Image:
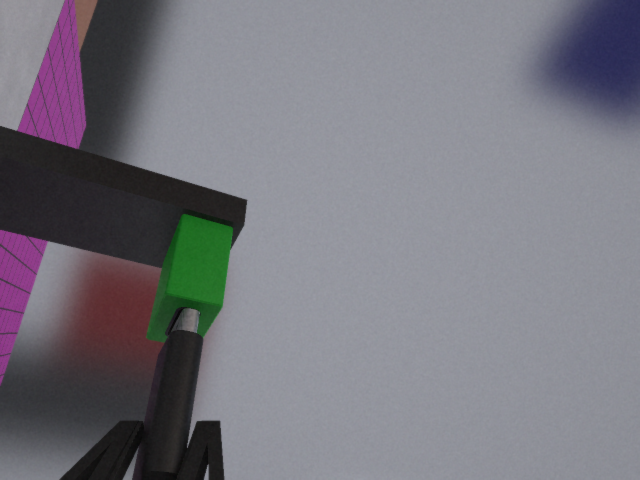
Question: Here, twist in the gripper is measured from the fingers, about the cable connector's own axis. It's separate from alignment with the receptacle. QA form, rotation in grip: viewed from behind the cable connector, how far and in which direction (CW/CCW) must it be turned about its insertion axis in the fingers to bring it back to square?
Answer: 26° CCW
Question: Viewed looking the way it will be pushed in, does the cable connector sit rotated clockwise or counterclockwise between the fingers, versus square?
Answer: clockwise
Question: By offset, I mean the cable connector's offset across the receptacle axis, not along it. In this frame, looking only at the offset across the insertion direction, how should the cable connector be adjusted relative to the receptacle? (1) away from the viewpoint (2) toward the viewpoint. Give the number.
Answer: 1
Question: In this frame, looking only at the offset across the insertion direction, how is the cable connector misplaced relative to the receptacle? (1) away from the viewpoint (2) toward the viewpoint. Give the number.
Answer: 2
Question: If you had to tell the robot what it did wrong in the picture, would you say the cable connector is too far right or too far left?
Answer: I'd say it's too far right.
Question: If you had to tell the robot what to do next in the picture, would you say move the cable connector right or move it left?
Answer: I'd say move it left.
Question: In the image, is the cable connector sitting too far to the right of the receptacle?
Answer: Yes
